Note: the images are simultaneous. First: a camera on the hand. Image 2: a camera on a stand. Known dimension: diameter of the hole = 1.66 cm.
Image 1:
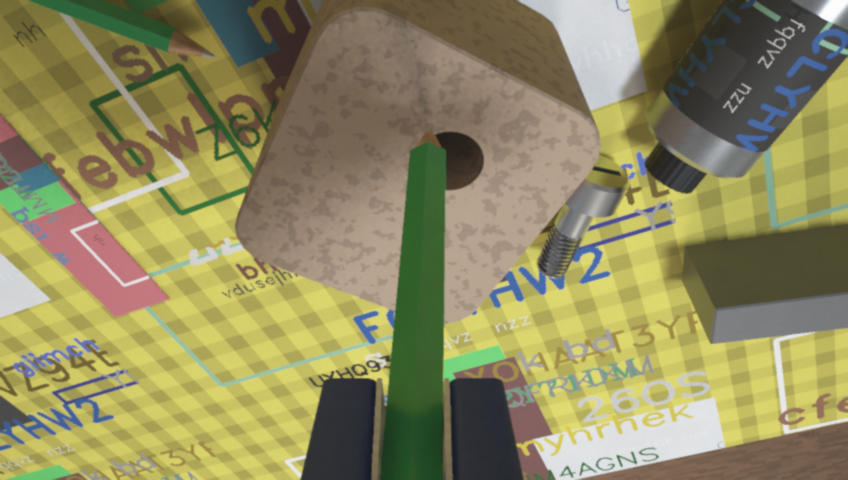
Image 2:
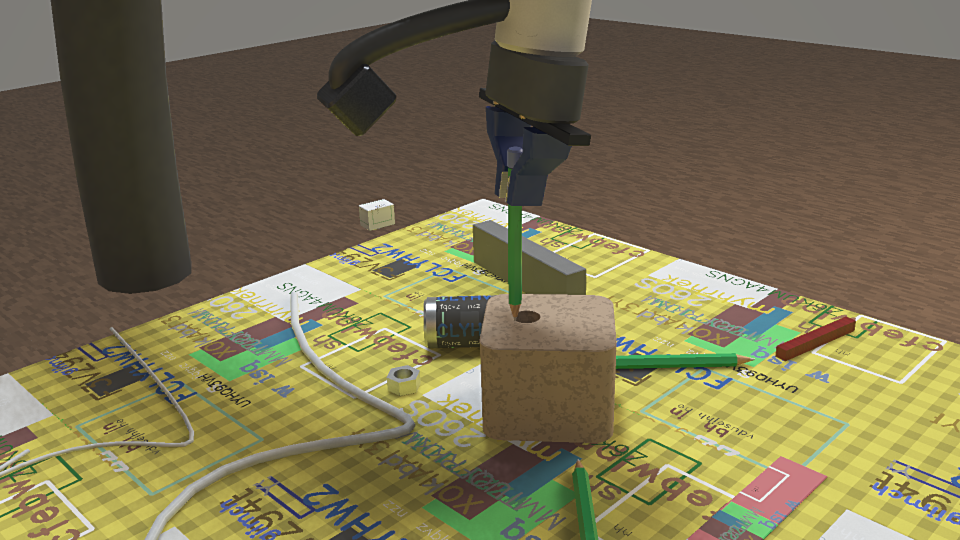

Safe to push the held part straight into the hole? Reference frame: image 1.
No. Move the held part 4.4 mm to the right and 10.0 mm away from the viewer. Then guide it straight in.
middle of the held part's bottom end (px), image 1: (429, 129)
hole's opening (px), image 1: (449, 162)
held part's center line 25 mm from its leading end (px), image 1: (426, 192)
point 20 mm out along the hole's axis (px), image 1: (452, 211)
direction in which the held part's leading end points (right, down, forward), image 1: [0.03, -0.63, 0.77]
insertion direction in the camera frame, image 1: [0.00, -0.63, 0.78]
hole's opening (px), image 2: (526, 316)
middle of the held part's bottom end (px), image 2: (515, 320)
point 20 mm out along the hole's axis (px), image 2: (526, 286)
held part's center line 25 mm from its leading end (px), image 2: (515, 282)
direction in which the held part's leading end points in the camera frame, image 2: [0.02, 0.90, 0.43]
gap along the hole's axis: 1.7 mm
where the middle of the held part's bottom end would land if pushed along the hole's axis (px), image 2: (515, 323)
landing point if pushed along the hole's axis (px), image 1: (429, 125)
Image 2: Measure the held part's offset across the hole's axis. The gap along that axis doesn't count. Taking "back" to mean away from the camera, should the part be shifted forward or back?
back
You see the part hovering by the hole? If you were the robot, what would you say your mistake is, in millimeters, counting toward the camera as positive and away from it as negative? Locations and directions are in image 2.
+8.5 mm
